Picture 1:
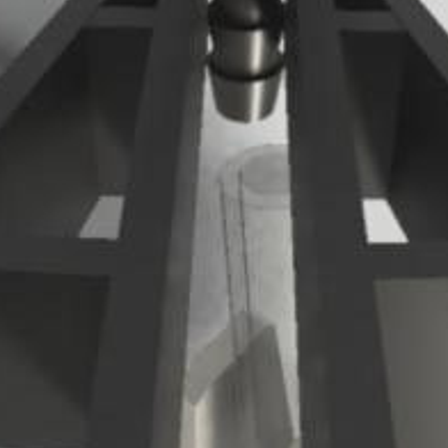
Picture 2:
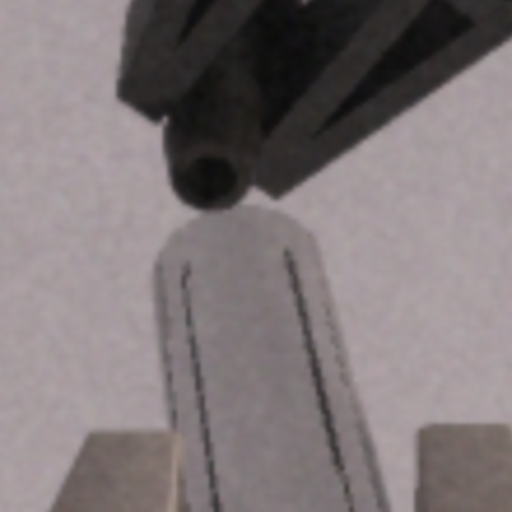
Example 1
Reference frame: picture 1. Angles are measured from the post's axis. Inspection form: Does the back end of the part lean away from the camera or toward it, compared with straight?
The back end leans 6.1° toward the camera.

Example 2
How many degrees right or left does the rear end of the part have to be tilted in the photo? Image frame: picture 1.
3.7° left.

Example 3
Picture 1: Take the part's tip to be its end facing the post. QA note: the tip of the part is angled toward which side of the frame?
Left

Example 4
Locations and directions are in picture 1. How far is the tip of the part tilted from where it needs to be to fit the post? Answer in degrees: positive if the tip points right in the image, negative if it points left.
-3.7°

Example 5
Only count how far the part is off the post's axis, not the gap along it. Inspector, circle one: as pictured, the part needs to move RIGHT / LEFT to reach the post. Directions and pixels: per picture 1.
Left

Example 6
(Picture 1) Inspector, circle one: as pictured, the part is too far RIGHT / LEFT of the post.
Right

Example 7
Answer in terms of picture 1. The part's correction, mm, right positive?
-3.5 mm

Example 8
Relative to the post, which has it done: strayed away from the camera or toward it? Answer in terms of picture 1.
away

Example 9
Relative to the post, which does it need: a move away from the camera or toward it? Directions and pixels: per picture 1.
toward
